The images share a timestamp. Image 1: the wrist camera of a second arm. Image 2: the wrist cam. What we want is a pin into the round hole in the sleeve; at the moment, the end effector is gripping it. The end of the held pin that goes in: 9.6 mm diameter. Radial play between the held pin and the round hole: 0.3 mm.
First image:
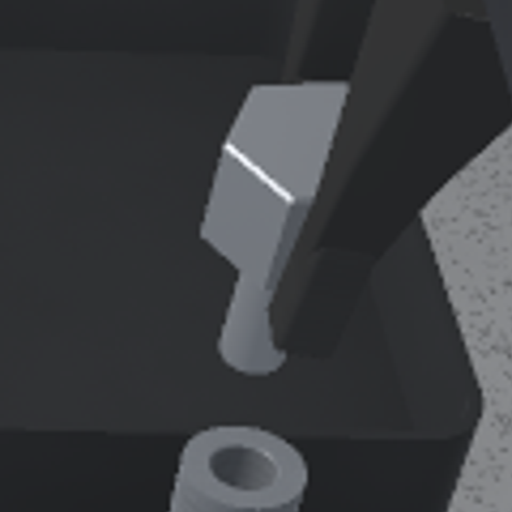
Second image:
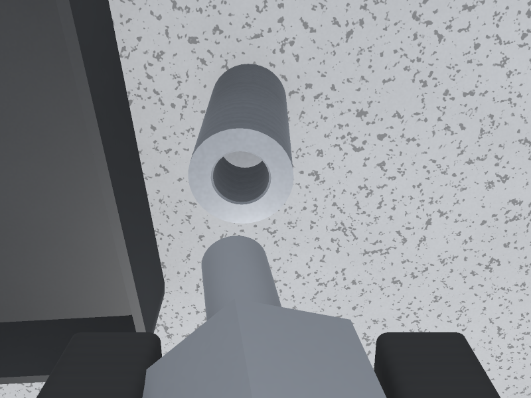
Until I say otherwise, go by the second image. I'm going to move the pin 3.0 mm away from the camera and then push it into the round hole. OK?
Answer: Not yet. That move goes the wrong way. Tilt the pin's back end 9° left, pivoting on its tip. Move the pin 3.0 mm towards the camera. Then guide it straight in.
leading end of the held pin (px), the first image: x=252, y=348
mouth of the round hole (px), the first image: x=244, y=466
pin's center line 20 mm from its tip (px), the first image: x=284, y=249
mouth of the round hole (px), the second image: x=240, y=178
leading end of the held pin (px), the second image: x=234, y=263
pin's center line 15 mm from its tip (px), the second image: x=248, y=333
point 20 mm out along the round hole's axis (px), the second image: x=234, y=237
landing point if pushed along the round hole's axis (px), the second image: x=241, y=193
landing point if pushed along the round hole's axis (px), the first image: x=224, y=465
